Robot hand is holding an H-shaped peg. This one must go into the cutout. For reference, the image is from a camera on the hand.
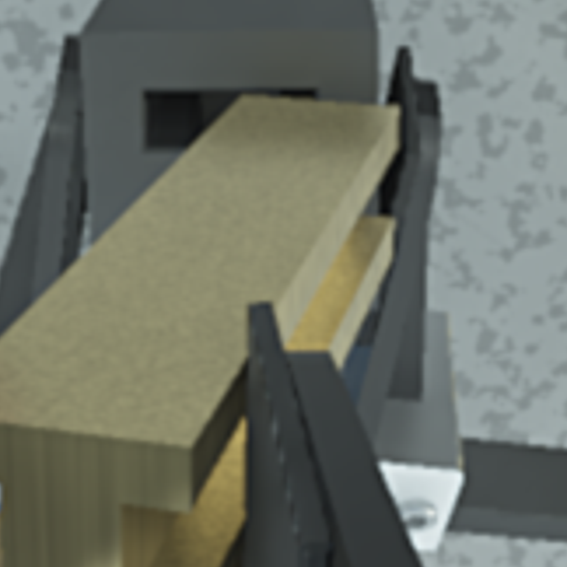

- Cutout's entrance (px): (231, 174)
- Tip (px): (318, 176)
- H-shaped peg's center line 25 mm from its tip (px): (265, 252)
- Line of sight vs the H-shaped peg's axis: 20°
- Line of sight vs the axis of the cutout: 18°
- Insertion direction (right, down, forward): [0.07, -0.35, 0.93]
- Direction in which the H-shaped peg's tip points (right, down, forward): [0.27, -0.32, 0.91]
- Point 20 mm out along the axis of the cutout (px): (222, 236)
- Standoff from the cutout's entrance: 4.1 mm
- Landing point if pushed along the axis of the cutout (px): (318, 164)
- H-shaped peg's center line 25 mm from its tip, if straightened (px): (320, 260)

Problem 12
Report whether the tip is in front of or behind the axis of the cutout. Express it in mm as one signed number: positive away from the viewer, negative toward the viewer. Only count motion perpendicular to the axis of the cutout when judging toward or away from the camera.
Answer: -1.6

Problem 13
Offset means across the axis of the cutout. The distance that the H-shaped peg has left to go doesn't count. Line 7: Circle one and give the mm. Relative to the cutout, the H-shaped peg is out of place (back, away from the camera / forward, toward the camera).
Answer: Forward, toward the camera, 1.6 mm

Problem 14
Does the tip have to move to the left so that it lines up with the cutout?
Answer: Yes

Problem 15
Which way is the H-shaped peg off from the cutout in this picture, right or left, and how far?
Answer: Right, 9.2 mm

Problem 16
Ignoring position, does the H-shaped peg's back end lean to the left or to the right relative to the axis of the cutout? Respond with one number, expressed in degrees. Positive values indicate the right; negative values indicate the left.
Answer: -11
